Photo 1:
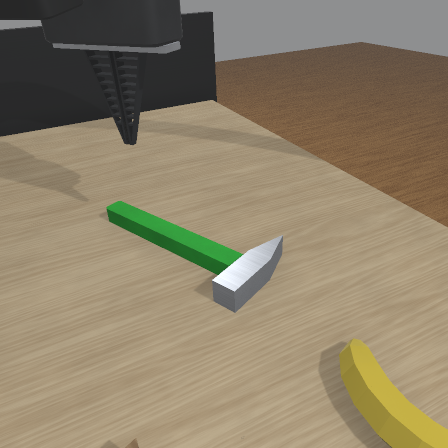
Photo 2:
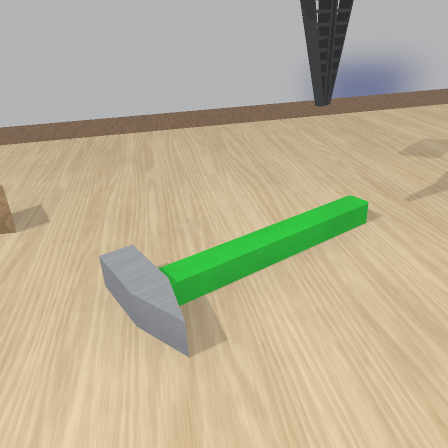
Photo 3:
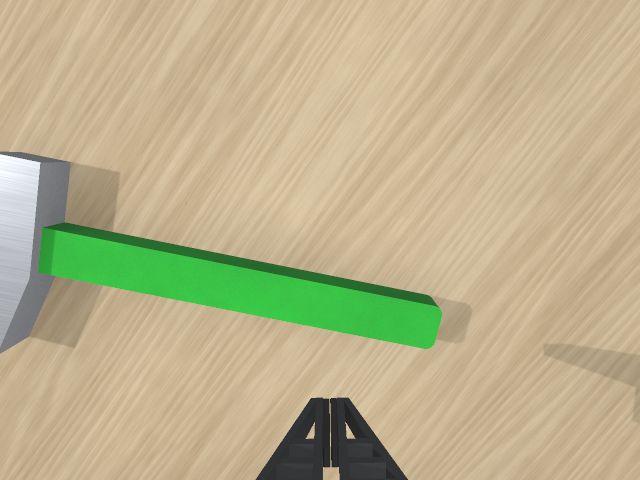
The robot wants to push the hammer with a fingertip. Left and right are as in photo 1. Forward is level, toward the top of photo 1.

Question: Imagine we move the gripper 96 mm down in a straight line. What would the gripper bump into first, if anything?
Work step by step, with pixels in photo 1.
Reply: Path of the gripper's tip: (130, 143) to (143, 221)
Height above the table: 108 mm to 12 mm
After 90 mm, a finger hits the hammer at (141, 218).
Answer: The hammer
